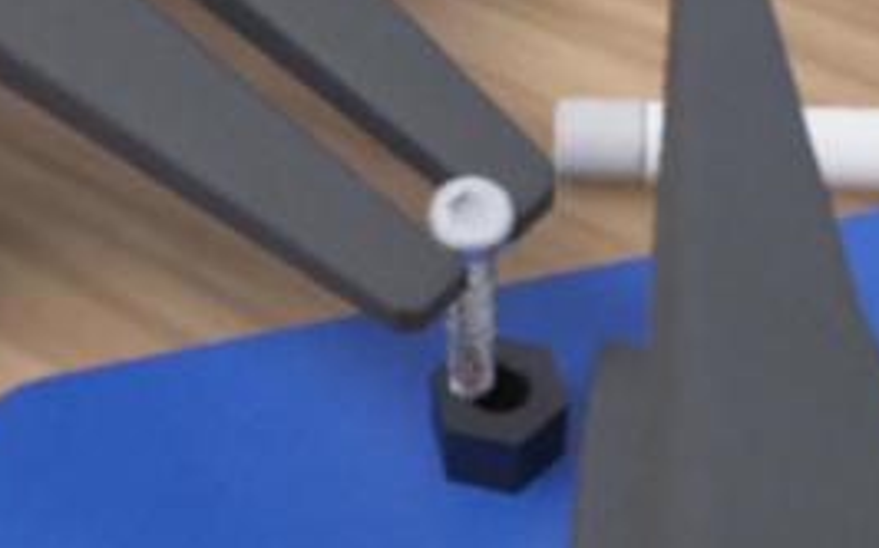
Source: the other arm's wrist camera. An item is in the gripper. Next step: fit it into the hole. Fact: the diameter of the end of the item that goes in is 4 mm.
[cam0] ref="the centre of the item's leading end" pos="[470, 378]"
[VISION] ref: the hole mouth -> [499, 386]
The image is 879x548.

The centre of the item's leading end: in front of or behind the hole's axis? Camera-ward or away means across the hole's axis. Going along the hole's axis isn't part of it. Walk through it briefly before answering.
Tip at [470, 378], hole at [499, 386]
Gap along the axis ≈ 5.4 mm
Pushed straight in, it lands at [470, 414]
Its miss has a component of 27.4 px toward the viewer
Scale that way ≈ 8.62 px/mm
Offset = 27.4 / 8.62 = 3.2 mm
Final answer: In front
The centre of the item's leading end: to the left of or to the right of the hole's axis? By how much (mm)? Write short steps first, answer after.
Tip at [470, 378], hole at [499, 386]
Gap along the axis ≈ 5.4 mm
Pushed straight in, it lands at [470, 414]
Its miss has a component of 28.2 px to the left
Scale that way ≈ 10.7 px/mm
Offset = 28.2 / 10.7 = 2.6 mm
Final answer: Left, 2.6 mm
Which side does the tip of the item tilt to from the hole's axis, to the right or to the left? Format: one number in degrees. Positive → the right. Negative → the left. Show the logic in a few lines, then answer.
Tip at [470, 378]
30 mm back along its center line: [470, 213]
If it were straight, that would be at [470, 134]
The difference has a component of 1.9 px to the right
At about 13.21 px/mm, that's 1.9 / 13.21 = 0.1 mm
Its rear end leans asin(0.1 / 30) = 0° that way
Final answer: 0
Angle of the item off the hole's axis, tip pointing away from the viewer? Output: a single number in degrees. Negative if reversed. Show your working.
Tip at [470, 378]
30 mm back along its center line: [470, 213]
If it were straight, that would be at [470, 134]
The difference has a component of 69.7 px toward the viewer
At about 9.12 px/mm, that's 69.7 / 9.12 = 7.6 mm
Its rear end leans asin(7.6 / 30) = 15° that way, so its tip points away from the viewer
Final answer: 15
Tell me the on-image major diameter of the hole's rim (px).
59 px
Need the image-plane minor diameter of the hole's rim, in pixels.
47 px
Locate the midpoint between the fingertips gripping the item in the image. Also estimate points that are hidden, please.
[490, 256]
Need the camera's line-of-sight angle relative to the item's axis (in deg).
24 degrees
